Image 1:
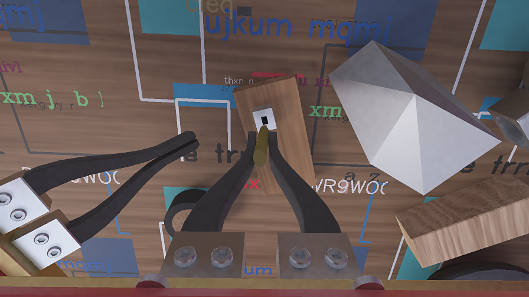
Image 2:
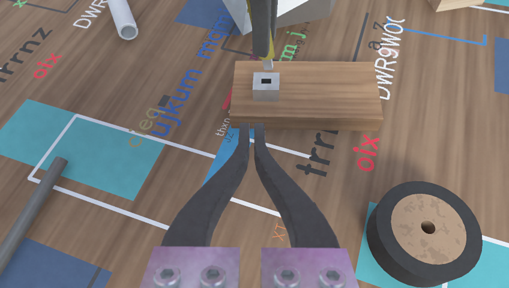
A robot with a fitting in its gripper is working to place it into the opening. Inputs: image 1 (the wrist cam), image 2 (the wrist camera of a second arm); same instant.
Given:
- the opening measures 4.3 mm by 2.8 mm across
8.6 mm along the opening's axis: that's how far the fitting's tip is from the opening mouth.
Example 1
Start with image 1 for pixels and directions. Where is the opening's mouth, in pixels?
(264, 120)

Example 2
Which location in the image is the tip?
(265, 128)

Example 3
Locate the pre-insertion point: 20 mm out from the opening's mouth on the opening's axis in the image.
(264, 135)

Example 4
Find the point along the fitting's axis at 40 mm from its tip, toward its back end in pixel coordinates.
(259, 156)

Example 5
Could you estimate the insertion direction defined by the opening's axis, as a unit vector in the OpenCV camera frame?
[0.00, -0.43, 0.90]

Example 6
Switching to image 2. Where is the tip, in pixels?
(268, 68)

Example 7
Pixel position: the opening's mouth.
(266, 81)

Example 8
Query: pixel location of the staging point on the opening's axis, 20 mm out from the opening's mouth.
(265, 48)

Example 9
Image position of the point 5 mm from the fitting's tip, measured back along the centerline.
(267, 59)

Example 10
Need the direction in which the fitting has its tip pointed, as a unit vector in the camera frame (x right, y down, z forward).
[0.16, 0.49, 0.86]

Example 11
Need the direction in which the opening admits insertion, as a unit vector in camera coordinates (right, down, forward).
[0.04, 0.51, 0.86]

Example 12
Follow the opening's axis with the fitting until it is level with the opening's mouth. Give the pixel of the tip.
(268, 81)

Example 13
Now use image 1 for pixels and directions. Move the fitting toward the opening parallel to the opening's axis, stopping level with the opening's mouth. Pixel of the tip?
(265, 122)

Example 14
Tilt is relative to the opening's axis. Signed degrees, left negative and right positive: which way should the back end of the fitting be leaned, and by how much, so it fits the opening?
+2.8°

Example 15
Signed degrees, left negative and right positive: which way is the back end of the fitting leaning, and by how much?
-2.8°

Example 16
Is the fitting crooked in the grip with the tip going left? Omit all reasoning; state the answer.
no

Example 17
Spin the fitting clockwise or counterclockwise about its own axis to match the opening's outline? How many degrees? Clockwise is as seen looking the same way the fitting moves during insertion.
Unclear from this view: probably between 0.0° and 33.0° counterclockwise. A closer look or another angle would help.

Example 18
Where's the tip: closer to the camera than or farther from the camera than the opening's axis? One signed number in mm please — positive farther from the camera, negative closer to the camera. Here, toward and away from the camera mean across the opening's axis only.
1.2

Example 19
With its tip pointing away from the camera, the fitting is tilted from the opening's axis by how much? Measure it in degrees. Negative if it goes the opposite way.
6.4

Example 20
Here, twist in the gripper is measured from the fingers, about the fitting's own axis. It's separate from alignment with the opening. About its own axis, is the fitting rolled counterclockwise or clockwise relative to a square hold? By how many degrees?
Can't tell exactly from this view: somewhere between 3.0° clockwise and 30.0° counterclockwise. I'd look again from closer, or from another side.
